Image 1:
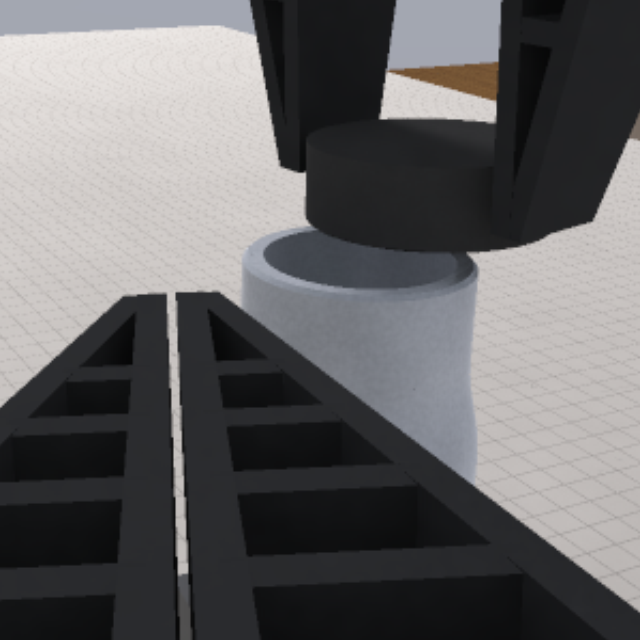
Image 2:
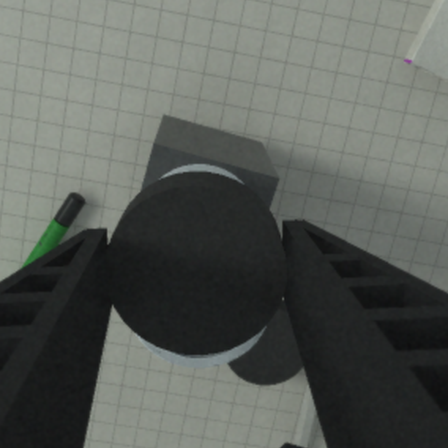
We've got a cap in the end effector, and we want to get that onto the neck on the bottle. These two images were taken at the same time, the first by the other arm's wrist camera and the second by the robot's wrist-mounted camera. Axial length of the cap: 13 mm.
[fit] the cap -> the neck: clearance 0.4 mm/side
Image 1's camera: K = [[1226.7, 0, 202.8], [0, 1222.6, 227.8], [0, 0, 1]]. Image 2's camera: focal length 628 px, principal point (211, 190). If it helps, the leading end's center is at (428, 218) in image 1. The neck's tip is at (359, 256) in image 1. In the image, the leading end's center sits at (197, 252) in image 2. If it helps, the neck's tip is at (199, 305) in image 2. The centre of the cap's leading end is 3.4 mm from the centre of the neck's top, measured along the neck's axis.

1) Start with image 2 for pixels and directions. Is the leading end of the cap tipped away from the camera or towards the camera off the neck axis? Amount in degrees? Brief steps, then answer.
Leading end at (197, 252)
10 mm back along its center line: (196, 269)
If it were straight, that would be at (197, 269)
The difference has a component of 0.2 px away from the camera
At about 4.32 px/mm, that's 0.2 / 4.32 = 0.0 mm
Its tail end leans asin(0.0 / 10) = 0° that way
Answer: 0 degrees
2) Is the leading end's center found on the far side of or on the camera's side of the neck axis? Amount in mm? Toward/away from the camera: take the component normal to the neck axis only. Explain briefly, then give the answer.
Image 2: leading end at (197, 252), neck at (199, 305)
Image 1: leading end at (428, 218), neck at (359, 256)
Let g be the gap along the axis, d the offset away from image 2's camera, and s the offset to the right in image 2
s ≈ -0.3 mm
In image 2 it looks -12.0 mm out along the axis: 0.44 g + 0.9 d = -12.0
In image 1 it looks 6.6 mm out along the axis: 0.95 g - 0.22 d - 0.22 s = 6.6
Solving: g = 3.4 mm, d = -15.0 mm
Answer: Camera's side, 15.0 mm
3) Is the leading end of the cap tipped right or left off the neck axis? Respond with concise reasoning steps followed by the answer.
Leading end at (197, 252)
10 mm back along its center line: (196, 269)
If it were straight, that would be at (197, 269)
The difference has a component of 1.6 px left
At about 4.65 px/mm, that's 1.6 / 4.65 = 0.3 mm
Its tail end leans asin(0.3 / 10) = 2° that way, so its leading end points right
Answer: Right
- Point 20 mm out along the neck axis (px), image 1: (366, 127)
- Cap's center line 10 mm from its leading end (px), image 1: (431, 156)
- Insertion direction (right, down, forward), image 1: [-0.02, 0.96, 0.29]
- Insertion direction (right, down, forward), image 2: [-0.02, -0.27, 0.96]
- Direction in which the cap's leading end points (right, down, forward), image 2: [0.02, -0.28, 0.96]
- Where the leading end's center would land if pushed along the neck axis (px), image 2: (197, 246)
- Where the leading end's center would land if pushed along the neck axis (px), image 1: (426, 239)
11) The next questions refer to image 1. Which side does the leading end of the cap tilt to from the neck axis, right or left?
Right
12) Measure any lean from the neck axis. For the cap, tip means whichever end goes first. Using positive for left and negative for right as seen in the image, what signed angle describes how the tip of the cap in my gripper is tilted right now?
-2°
